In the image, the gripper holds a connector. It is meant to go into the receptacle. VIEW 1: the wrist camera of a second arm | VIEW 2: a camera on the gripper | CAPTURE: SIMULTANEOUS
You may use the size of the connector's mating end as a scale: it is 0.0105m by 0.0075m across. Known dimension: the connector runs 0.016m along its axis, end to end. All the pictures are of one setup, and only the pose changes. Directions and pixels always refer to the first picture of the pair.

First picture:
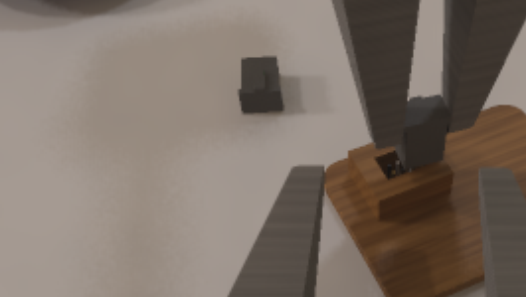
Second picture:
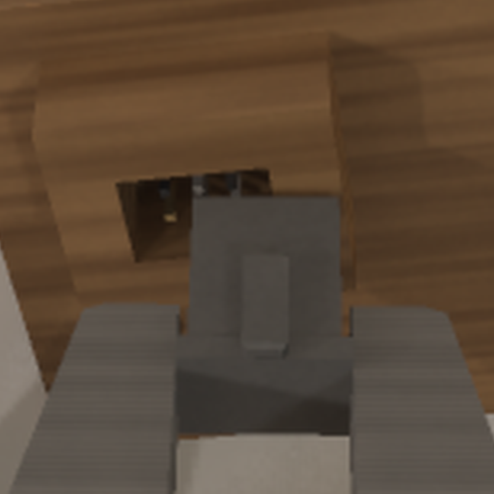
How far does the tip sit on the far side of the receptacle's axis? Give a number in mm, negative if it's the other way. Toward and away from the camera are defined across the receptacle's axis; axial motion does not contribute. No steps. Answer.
+1.5

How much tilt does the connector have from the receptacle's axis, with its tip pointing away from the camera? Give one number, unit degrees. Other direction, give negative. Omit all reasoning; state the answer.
+1

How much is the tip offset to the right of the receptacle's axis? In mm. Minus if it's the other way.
+4.6

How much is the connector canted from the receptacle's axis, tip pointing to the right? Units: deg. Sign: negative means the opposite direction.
0

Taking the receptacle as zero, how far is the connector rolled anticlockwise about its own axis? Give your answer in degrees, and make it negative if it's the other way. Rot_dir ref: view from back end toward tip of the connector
-8

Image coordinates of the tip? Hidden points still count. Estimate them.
(418, 155)

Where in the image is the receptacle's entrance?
(400, 161)

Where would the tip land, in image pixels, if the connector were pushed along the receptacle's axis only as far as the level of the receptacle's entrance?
(418, 158)

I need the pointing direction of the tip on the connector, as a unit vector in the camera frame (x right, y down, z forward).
[-0.05, 0.61, 0.79]

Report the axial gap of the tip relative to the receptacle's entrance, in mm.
1.2 mm

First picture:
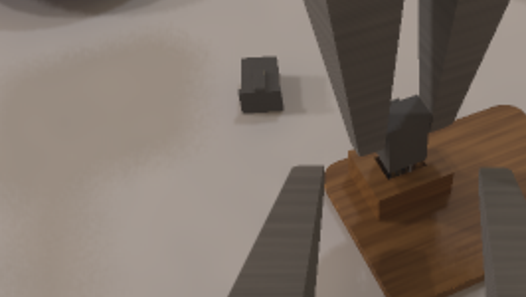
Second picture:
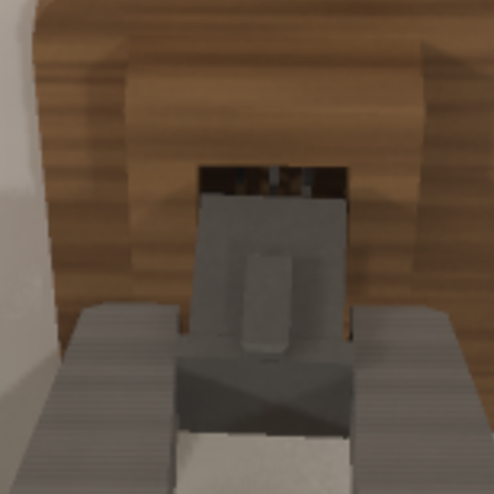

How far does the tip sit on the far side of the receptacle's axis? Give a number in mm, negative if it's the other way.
-0.2

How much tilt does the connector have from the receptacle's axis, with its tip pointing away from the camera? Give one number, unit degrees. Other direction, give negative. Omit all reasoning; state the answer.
+3

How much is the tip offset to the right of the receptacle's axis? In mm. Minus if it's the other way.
+0.1

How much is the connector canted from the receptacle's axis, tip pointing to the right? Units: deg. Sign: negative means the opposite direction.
+1

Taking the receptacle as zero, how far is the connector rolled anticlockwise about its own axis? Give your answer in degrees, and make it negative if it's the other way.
0

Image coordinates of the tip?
(401, 156)

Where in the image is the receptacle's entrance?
(400, 161)

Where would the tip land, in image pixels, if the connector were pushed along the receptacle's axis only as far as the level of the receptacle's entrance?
(400, 162)

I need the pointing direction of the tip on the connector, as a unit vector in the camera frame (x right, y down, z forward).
[-0.03, 0.58, 0.81]

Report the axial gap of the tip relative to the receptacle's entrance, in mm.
2.2 mm

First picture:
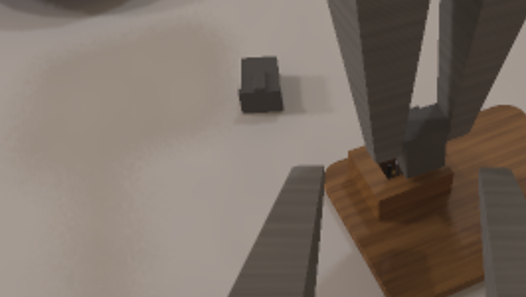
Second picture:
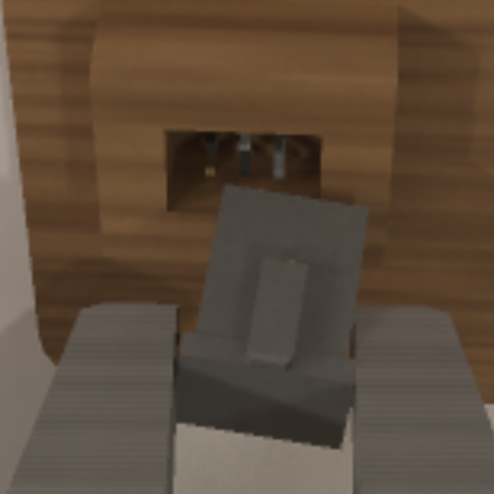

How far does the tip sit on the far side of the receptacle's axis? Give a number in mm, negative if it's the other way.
-1.2

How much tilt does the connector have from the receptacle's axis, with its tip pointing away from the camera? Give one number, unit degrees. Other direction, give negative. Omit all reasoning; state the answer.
+6

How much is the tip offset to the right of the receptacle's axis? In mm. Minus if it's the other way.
+4.9

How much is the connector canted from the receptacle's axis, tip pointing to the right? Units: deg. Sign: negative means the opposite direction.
+2

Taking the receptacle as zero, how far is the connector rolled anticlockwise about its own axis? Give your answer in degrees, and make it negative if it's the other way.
-5

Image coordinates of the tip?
(419, 162)

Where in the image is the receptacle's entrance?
(400, 161)

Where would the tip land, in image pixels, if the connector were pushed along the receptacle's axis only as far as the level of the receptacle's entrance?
(419, 166)

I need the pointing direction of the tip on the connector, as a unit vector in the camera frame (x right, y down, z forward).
[0.00, 0.54, 0.84]

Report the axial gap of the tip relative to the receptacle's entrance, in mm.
1.5 mm

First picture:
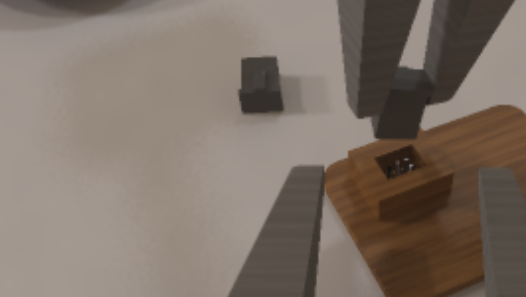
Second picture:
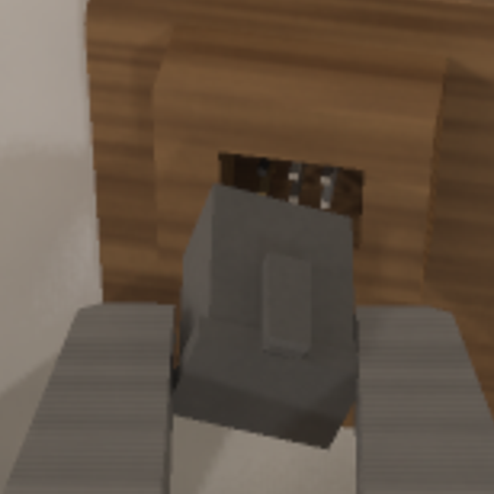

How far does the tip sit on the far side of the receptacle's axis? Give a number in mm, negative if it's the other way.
+3.2

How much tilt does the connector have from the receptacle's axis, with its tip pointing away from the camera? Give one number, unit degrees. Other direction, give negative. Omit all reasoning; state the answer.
-4

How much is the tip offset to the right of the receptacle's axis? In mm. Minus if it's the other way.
-2.2

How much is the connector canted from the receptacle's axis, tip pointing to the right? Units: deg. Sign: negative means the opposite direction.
-9

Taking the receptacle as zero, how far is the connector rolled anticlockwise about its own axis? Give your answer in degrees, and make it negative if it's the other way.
-18

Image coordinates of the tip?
(392, 130)

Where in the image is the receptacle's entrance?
(400, 161)

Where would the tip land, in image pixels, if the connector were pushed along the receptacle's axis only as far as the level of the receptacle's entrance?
(392, 152)

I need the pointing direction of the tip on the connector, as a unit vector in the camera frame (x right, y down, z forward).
[-0.19, 0.67, 0.72]

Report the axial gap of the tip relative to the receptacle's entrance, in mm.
8.1 mm

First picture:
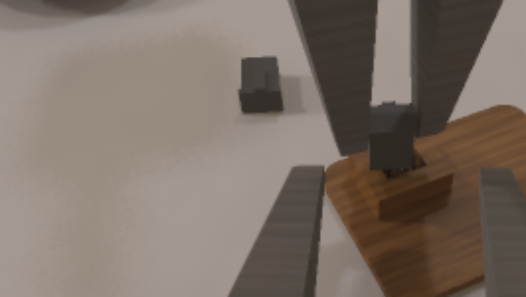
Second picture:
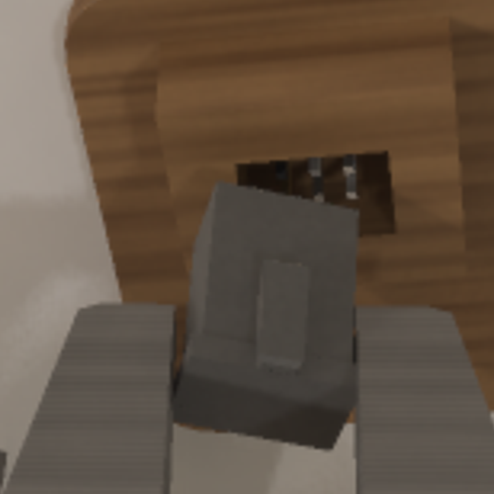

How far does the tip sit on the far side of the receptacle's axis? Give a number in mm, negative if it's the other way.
-1.1

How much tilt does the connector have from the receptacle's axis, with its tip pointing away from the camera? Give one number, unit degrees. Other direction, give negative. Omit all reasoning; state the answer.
+8

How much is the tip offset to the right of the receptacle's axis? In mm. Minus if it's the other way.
-2.8

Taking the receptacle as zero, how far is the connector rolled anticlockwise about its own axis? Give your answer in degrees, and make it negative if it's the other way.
-21

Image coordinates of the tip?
(389, 157)

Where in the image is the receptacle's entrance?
(400, 161)

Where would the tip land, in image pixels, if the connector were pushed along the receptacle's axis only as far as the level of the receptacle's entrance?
(389, 164)

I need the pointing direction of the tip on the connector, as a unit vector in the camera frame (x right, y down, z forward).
[-0.04, 0.51, 0.86]

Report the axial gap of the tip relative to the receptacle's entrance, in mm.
2.8 mm

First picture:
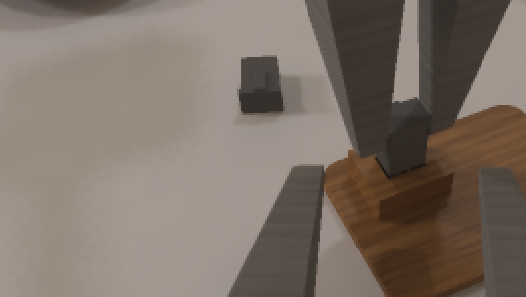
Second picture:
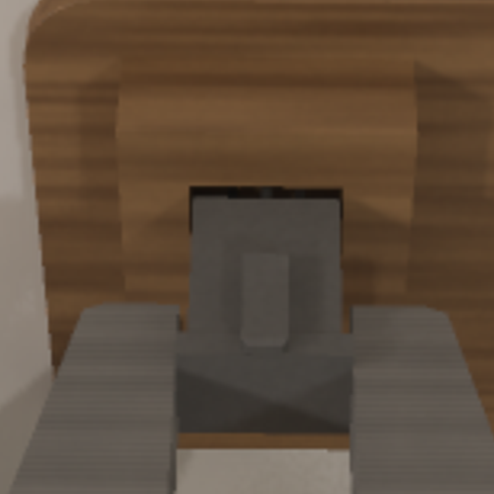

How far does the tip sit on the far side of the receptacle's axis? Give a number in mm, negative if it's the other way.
0.0

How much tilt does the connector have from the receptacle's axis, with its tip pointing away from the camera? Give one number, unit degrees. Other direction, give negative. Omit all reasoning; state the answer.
0

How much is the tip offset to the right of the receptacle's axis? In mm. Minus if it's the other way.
0.0

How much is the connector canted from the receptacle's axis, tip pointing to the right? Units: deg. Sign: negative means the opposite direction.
0

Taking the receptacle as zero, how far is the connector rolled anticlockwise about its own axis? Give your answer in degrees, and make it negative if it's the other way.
0

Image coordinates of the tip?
(400, 160)

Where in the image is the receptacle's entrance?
(400, 161)

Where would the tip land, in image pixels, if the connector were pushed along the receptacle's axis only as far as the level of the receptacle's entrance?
(400, 161)

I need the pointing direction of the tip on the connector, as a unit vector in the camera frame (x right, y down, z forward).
[-0.04, 0.62, 0.78]

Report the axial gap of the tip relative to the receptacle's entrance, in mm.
0.6 mm
